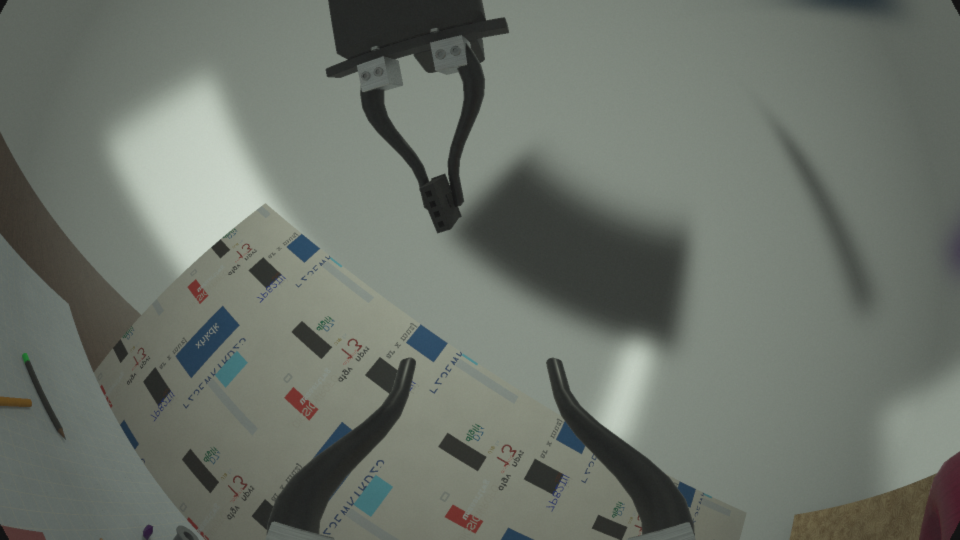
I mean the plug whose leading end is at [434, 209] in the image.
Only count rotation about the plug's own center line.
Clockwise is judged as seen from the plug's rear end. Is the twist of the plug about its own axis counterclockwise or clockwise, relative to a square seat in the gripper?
Clockwise
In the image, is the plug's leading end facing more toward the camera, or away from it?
Toward
